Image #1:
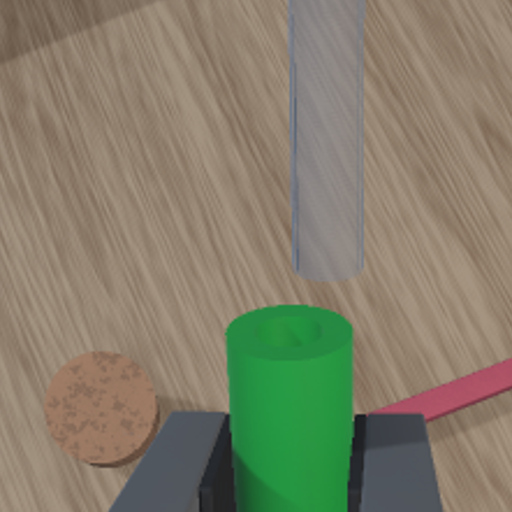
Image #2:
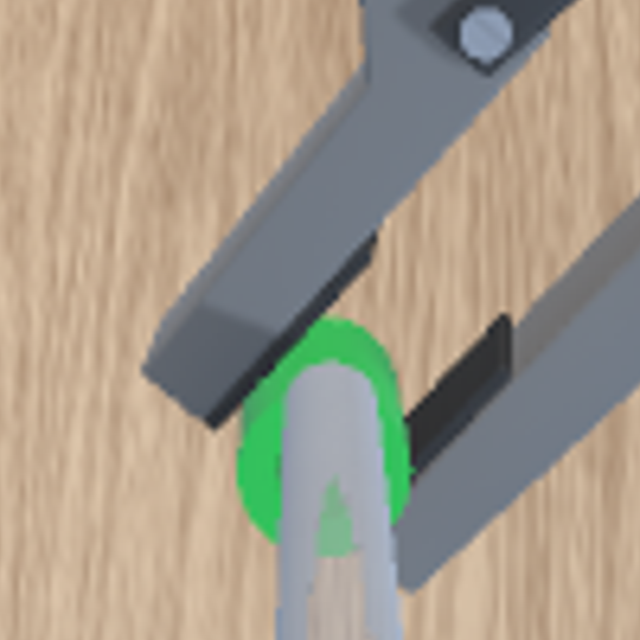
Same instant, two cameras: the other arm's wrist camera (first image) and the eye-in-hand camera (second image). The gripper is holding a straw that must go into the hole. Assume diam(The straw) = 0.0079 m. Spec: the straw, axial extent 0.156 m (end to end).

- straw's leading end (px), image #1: [327, 267]
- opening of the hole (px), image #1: [289, 331]
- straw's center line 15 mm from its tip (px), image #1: [326, 138]
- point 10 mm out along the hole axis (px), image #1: [287, 255]
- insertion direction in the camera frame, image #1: [-0.01, 0.94, 0.34]
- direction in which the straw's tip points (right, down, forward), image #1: [-0.01, 0.94, 0.34]
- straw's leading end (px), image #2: [330, 408]
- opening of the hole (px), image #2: [324, 473]
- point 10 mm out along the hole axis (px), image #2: [325, 502]
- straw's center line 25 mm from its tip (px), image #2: [333, 482]
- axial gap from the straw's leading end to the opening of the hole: 11.4 mm
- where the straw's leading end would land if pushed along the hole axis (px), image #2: [329, 379]
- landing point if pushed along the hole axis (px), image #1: [329, 358]

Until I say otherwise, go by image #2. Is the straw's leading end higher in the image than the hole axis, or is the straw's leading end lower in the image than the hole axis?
higher

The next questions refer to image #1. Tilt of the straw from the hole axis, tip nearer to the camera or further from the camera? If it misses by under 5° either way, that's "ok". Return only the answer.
ok
